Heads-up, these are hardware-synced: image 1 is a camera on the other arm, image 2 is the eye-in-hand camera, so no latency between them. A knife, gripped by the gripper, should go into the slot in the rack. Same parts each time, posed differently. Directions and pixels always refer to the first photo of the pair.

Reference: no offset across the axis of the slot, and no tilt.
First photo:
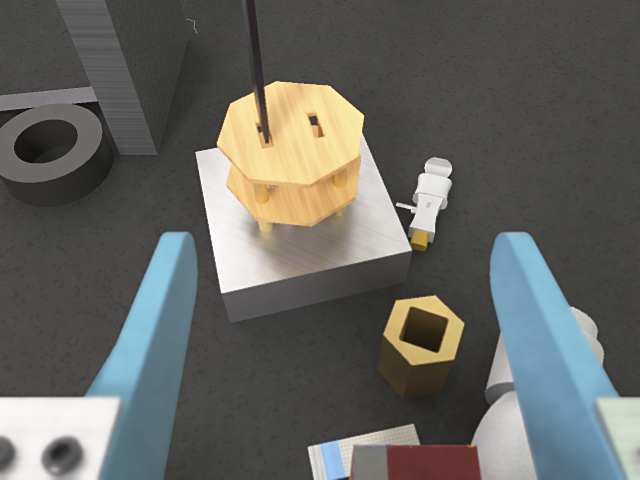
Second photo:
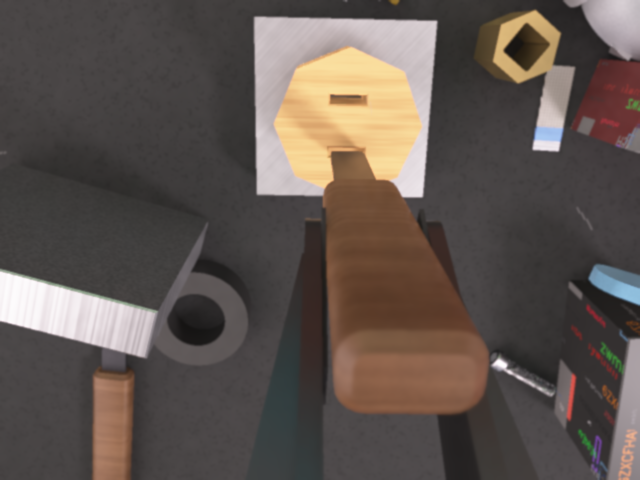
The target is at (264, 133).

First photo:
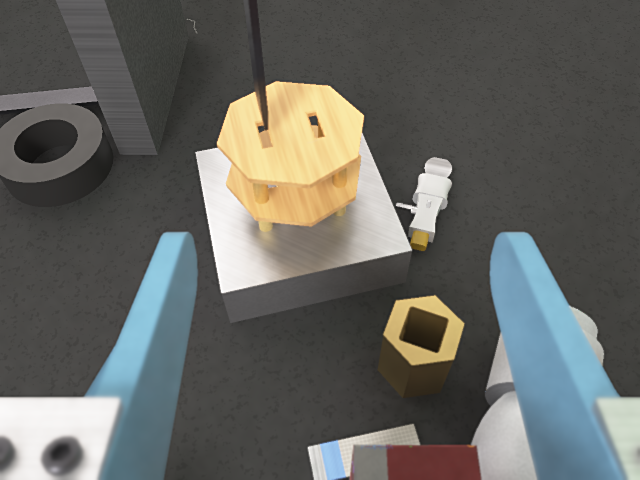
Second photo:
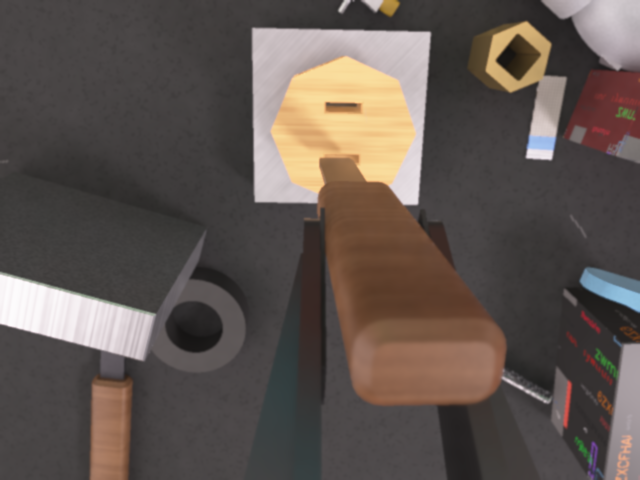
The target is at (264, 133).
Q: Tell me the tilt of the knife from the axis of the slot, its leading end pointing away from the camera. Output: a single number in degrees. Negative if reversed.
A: 3
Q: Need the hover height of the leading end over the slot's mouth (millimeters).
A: 4

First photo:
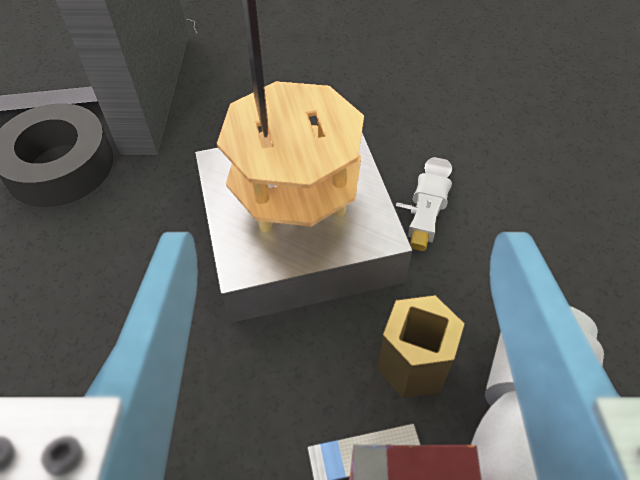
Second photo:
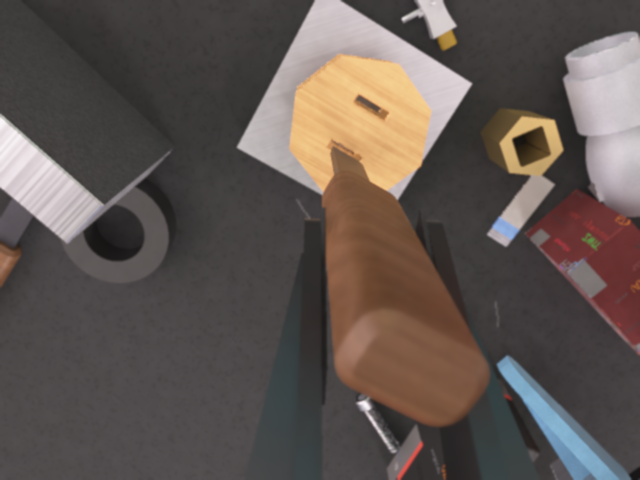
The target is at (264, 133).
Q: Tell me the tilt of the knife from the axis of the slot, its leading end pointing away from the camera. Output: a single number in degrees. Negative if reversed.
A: 0
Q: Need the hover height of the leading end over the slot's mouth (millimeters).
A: 3

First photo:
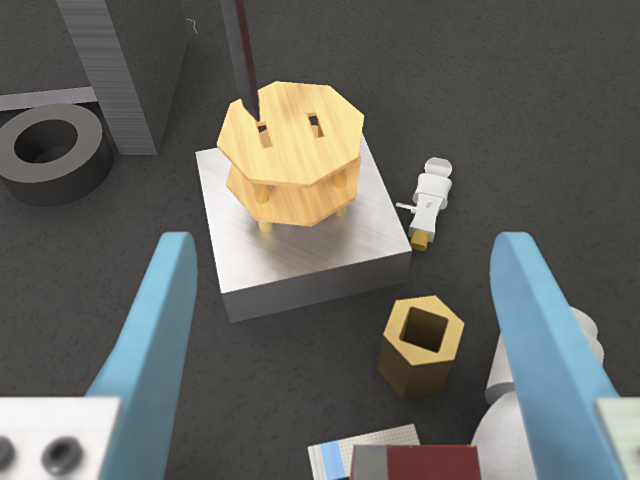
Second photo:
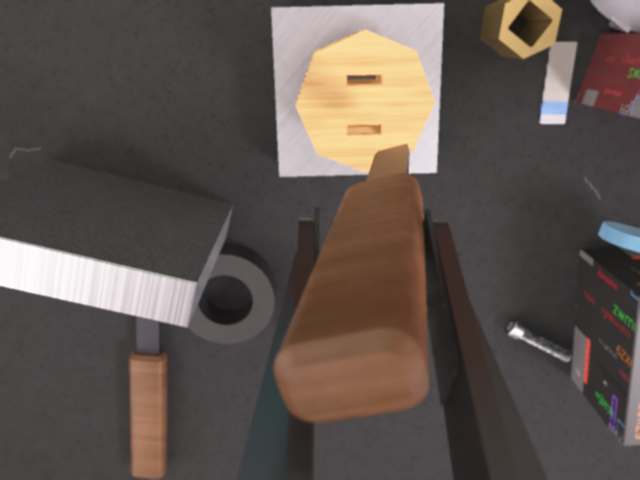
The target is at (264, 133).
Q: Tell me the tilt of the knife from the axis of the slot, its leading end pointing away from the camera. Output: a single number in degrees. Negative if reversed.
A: -10
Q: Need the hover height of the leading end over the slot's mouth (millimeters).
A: 17

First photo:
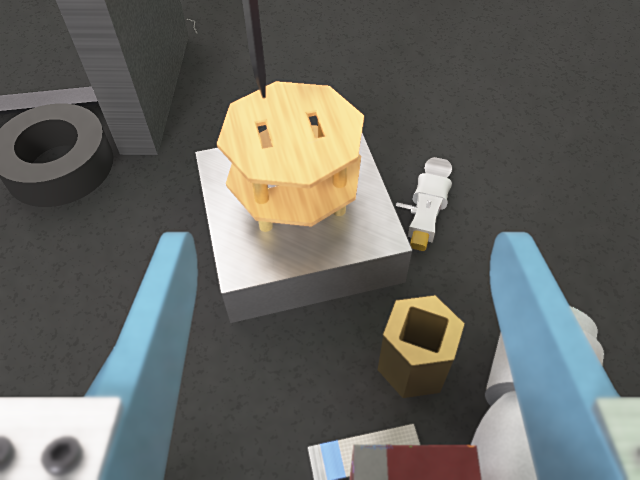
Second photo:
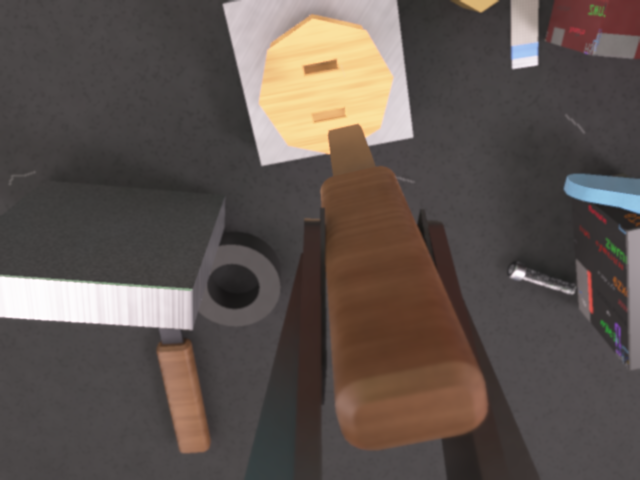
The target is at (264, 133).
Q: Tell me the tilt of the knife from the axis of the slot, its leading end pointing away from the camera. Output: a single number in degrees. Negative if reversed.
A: 0
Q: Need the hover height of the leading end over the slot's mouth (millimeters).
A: 23

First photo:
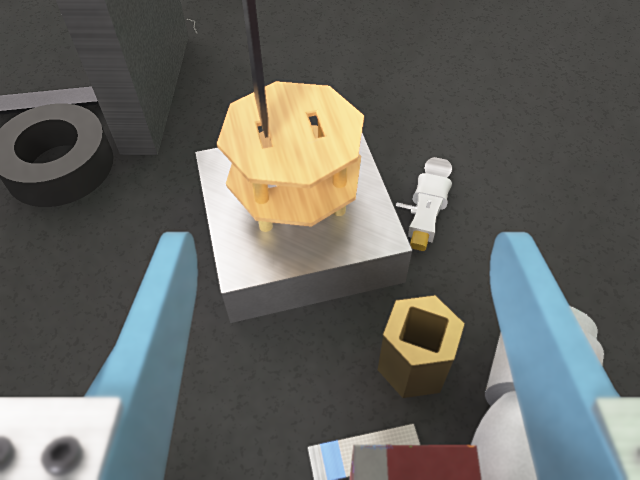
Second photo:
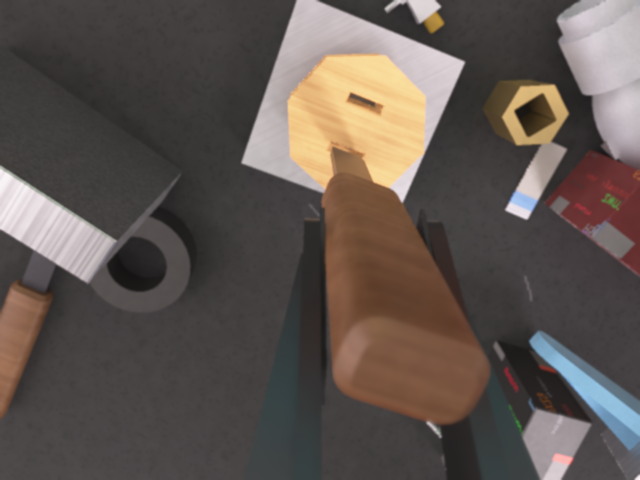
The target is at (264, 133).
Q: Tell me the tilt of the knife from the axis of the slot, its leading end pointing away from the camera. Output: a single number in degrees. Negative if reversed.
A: 0
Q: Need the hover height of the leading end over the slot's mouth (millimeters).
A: 3
